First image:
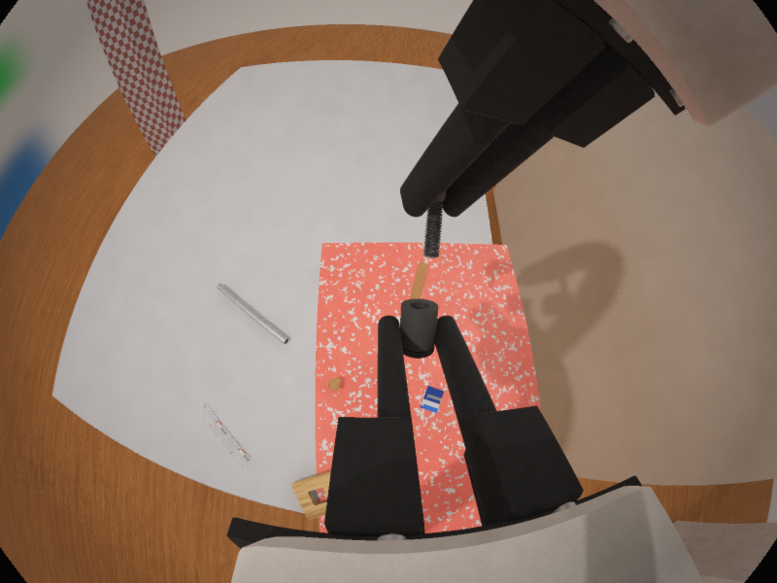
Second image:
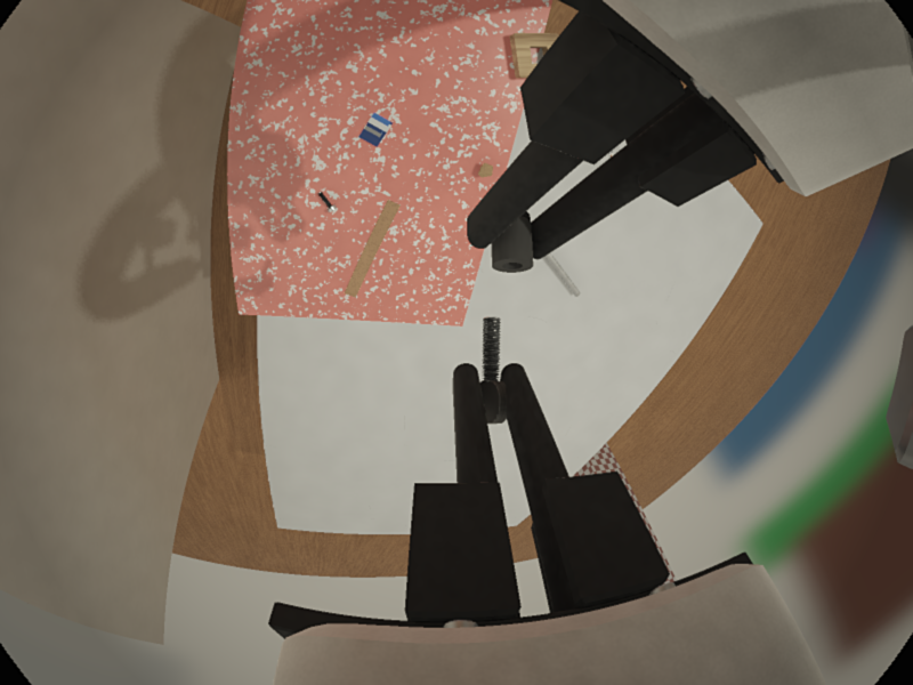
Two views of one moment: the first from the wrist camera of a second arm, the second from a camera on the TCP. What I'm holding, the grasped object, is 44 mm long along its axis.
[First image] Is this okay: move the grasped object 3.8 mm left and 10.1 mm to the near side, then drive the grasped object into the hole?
Not yet. Tilt the grasped object's back end 2 deg left, pivoting on its tip. Then make that move, and guide it straight in.
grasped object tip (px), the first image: [430, 256]
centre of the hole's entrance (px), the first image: [419, 305]
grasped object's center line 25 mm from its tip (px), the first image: [435, 203]
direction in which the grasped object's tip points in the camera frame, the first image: [-0.05, 0.94, 0.35]
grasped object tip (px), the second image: [491, 318]
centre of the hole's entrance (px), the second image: [512, 266]
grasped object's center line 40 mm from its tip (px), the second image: [489, 414]
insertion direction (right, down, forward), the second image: [0.01, -0.99, 0.14]
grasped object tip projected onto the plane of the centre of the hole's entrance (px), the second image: [491, 270]
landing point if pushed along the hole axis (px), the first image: [428, 298]
